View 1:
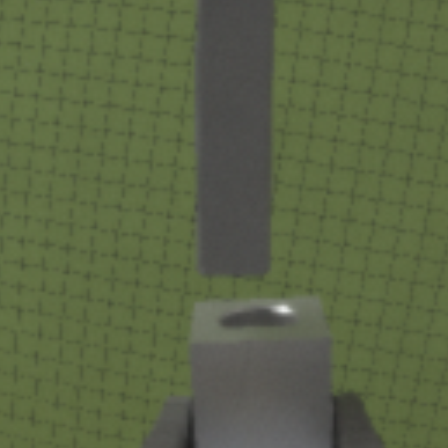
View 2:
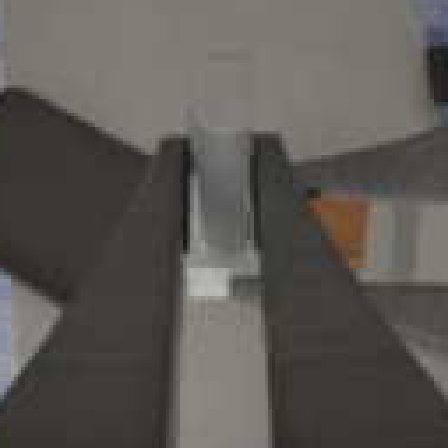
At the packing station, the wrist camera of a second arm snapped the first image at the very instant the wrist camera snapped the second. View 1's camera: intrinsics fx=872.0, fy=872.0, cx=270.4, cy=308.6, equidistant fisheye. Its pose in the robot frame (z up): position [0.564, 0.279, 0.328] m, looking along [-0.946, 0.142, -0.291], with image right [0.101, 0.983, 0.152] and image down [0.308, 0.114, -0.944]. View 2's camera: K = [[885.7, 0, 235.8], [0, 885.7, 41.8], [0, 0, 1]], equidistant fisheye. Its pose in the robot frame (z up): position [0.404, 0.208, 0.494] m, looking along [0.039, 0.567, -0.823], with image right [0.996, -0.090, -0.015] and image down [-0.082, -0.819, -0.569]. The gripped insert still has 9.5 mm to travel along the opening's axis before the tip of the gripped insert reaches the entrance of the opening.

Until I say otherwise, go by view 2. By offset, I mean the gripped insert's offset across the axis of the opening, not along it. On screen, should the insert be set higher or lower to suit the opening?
higher
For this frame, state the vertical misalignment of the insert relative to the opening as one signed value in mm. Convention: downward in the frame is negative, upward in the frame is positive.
-4.4 mm
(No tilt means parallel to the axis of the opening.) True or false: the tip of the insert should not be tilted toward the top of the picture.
False
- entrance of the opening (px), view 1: x=258, y=318
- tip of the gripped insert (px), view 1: x=233, y=270
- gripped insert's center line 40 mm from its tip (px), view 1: x=234, y=53
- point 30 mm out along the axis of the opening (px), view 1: x=253, y=160
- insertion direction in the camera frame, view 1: [0.03, 0.95, 0.30]
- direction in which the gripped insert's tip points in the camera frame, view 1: [-0.01, 0.95, 0.31]
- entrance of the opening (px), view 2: x=230, y=220
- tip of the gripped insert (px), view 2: x=229, y=229
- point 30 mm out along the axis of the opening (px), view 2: x=228, y=192
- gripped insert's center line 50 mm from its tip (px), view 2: x=228, y=165
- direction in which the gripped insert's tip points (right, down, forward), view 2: [0.00, 0.45, 0.89]
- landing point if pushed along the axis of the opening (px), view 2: x=230, y=236
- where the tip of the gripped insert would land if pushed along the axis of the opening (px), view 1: x=235, y=318
